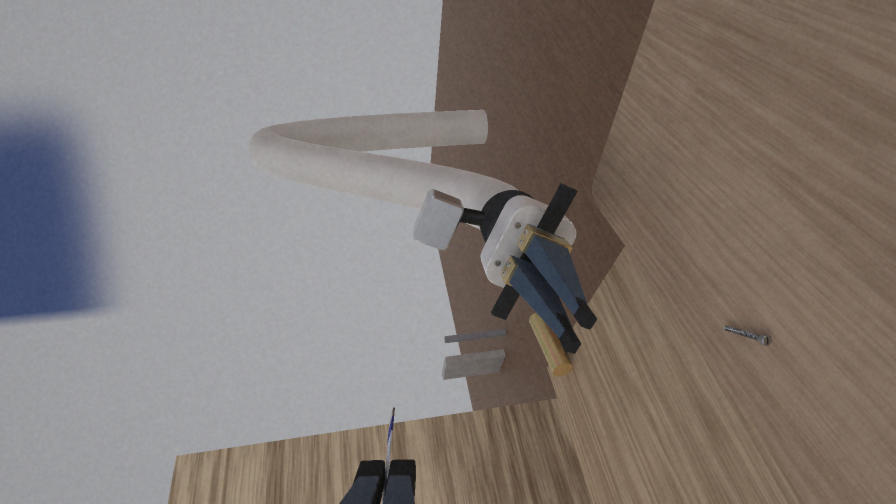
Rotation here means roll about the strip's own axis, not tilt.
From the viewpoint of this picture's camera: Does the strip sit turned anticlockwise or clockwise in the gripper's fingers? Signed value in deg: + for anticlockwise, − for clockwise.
-13
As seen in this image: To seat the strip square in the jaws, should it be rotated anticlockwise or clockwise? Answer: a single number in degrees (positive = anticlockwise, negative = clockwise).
13
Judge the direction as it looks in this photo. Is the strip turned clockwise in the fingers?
yes
